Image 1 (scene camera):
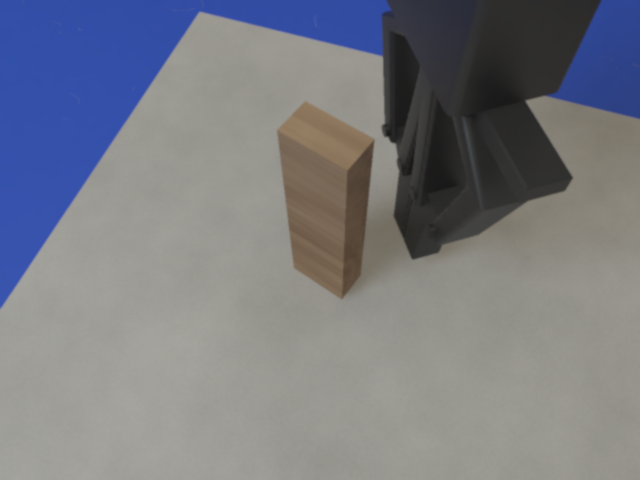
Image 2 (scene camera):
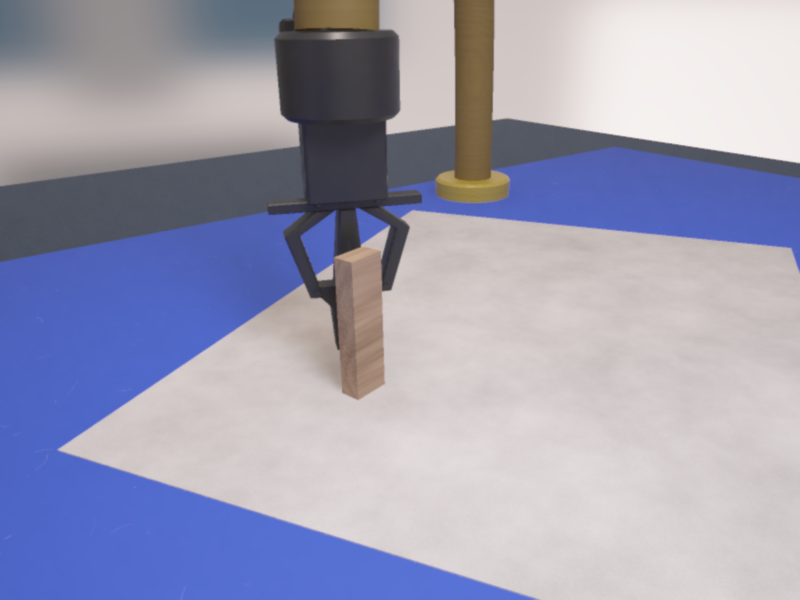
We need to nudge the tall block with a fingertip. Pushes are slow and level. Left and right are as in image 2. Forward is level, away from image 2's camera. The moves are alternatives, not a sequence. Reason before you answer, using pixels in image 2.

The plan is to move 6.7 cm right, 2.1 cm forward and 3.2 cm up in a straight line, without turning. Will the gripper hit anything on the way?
Path of the gripper's tip: (352, 343) to (457, 283)
Height above the table: 1.2 cm to 4.4 cm
Nothing is in the way.
Answer: No

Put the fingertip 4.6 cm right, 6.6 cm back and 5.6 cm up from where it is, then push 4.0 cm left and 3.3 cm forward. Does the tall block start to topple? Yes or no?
Center of mass: (360, 324)
Path: (428, 303) to (354, 280)
The push is 6.8 cm up, and the edge of the base is 0.6 cm past the center of mass.
Tipping takes table friction over about 0.1, and most tables have more.
Answer: Yes
